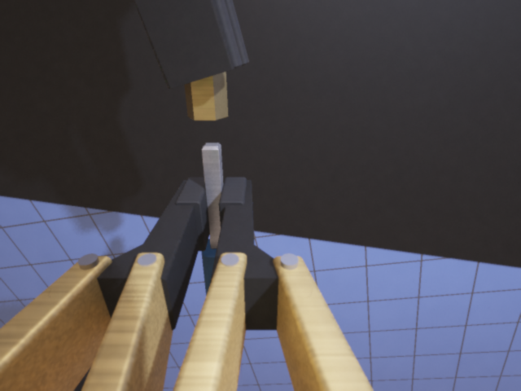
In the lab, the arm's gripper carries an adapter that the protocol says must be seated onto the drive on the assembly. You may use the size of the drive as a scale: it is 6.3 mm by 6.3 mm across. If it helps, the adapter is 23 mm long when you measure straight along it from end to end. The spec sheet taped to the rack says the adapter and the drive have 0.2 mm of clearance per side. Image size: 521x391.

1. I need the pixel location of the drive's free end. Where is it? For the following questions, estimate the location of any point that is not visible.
(211, 144)
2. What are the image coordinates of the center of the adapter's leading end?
(208, 117)
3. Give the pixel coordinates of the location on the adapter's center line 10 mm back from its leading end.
(205, 87)
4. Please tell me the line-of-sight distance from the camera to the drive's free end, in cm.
11.2 cm
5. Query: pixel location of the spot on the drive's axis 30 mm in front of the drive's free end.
(204, 54)
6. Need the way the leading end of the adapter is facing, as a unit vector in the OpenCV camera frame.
[0.00, 0.90, 0.44]
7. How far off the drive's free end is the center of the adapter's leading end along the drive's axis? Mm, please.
9.8 mm
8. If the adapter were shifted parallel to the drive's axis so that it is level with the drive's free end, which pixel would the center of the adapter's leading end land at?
(210, 143)
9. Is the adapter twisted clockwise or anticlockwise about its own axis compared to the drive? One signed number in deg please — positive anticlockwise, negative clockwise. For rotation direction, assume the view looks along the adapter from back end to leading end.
0
